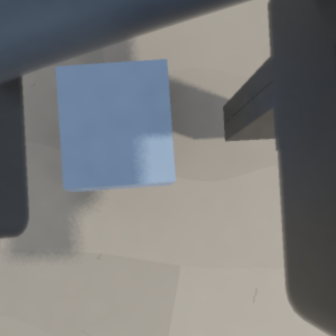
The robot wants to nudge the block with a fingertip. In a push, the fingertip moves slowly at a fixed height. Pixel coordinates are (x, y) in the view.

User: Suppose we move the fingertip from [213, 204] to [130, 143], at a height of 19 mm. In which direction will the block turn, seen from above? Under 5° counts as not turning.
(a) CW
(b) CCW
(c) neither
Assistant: a
